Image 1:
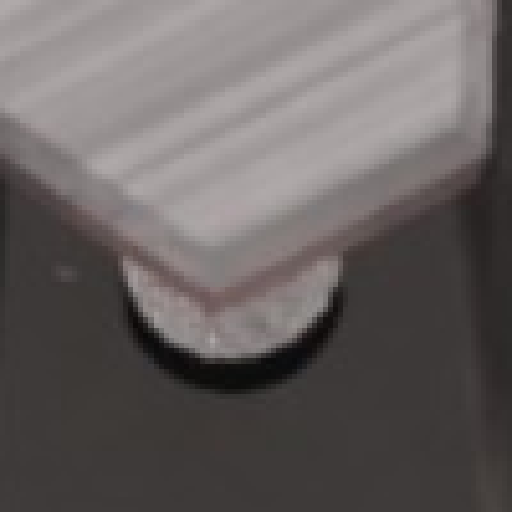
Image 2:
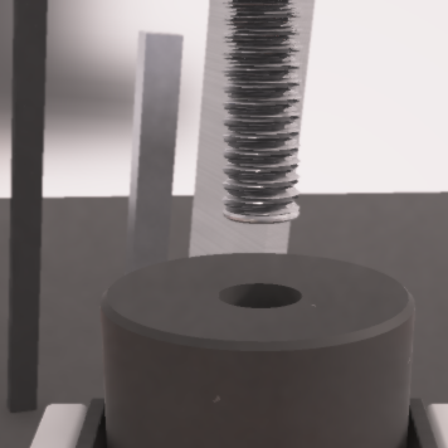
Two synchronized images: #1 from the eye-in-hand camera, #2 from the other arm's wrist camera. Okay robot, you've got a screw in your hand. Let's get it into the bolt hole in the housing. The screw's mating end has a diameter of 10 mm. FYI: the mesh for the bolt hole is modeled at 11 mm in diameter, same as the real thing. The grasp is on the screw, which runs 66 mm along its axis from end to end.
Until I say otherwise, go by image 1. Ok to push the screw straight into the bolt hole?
Yes. It's lined up and straight, so push it straight in.
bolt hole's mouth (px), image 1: [231, 275]
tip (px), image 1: [231, 249]
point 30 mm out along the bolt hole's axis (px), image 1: [231, 192]
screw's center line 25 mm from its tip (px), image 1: [230, 173]
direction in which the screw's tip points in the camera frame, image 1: [0.02, 0.31, 0.95]
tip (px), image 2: [260, 216]
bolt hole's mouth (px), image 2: [260, 295]
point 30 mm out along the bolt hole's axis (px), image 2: [261, 57]
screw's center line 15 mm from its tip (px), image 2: [261, 95]
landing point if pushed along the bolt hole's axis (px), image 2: [260, 295]
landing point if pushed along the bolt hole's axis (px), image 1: [231, 275]
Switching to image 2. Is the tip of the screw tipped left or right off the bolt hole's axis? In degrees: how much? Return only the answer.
0.0°
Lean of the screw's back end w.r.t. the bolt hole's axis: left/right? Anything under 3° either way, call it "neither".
neither
